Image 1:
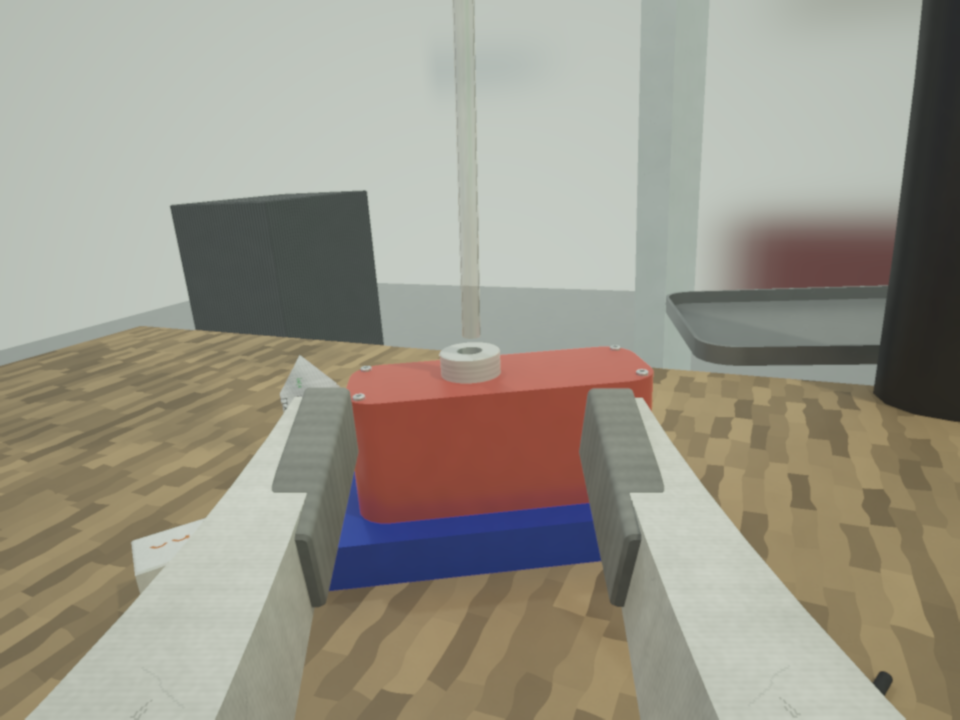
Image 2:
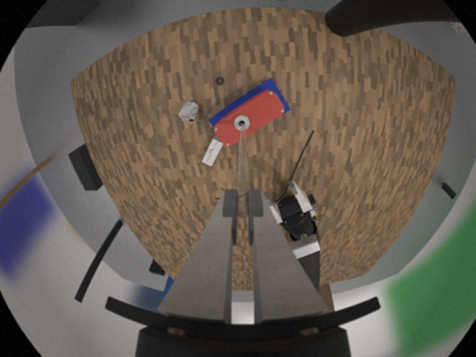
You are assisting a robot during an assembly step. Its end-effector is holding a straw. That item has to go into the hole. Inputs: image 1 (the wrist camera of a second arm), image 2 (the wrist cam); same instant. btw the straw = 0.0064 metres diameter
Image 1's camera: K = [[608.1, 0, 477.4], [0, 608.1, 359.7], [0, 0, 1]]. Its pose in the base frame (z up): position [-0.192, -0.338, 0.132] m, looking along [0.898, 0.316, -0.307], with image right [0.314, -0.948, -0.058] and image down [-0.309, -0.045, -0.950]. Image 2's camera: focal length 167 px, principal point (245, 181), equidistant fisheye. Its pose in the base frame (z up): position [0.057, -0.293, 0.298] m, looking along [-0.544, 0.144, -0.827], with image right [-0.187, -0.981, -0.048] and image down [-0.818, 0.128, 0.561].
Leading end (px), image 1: (471, 335)
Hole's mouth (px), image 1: (469, 350)
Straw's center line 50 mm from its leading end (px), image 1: (467, 186)
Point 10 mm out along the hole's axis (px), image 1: (467, 323)
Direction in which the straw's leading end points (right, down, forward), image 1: [0.02, 0.94, 0.35]
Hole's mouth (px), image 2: (241, 123)
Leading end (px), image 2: (243, 126)
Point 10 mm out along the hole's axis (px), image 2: (241, 125)
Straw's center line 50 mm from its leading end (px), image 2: (243, 138)
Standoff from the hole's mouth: 6.2 mm
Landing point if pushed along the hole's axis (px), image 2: (243, 124)
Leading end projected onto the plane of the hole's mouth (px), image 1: (472, 352)

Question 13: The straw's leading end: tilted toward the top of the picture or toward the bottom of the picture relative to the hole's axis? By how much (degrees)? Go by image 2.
Up, 1 deg

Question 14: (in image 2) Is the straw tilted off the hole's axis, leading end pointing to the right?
No

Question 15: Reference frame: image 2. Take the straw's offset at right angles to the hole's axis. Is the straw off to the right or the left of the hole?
It's off to the right.

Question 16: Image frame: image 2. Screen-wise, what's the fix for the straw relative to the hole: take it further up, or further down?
Take it further up on the screen.

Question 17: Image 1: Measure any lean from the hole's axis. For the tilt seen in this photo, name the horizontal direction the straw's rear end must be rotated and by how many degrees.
Left, 2°

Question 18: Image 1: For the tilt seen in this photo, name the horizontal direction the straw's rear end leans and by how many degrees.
Right, 2°
